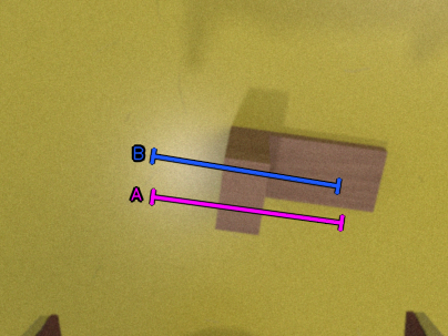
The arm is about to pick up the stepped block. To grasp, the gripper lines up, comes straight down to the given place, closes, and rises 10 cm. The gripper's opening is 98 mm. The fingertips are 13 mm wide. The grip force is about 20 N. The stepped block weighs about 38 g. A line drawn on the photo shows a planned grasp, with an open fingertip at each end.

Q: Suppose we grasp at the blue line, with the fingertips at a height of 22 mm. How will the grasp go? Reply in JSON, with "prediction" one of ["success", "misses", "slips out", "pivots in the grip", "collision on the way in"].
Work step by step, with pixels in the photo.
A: Open fingertips: (153, 156) and (338, 186)
Way in: clear.
The fingers overlap it by 36 mm from their tips.
Width at the pads: 20 mm
Once gripped, the pads press on it head-on.
Weight: about 38 g
Center of mass: (271, 174), 14 mm horizontally from the middle of where it's gripped
The pads can hold that.
Answer: {"prediction": "success"}
